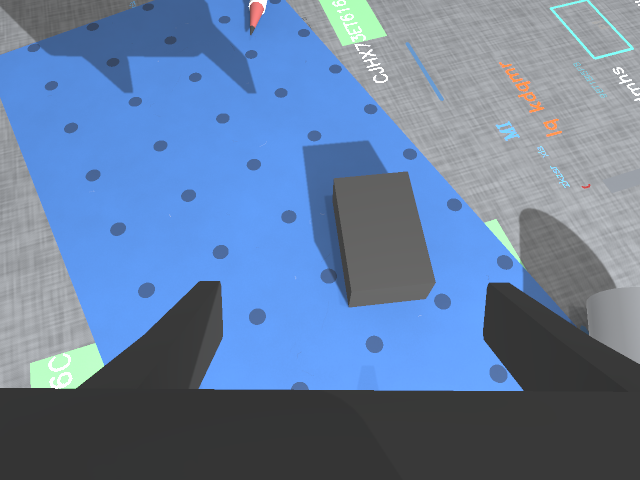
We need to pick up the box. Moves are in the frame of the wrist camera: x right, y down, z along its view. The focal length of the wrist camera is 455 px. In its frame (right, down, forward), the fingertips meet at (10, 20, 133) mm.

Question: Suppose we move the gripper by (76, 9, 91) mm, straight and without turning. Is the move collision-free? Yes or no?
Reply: Yes

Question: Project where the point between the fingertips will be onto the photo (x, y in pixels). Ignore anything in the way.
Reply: (493, 298)

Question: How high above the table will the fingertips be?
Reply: 42 mm

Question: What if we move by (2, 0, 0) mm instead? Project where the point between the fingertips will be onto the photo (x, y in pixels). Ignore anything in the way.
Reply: (361, 309)

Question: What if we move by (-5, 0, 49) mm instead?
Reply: (332, 290)

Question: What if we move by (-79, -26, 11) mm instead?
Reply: (102, 221)

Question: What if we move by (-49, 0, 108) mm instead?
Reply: (245, 278)
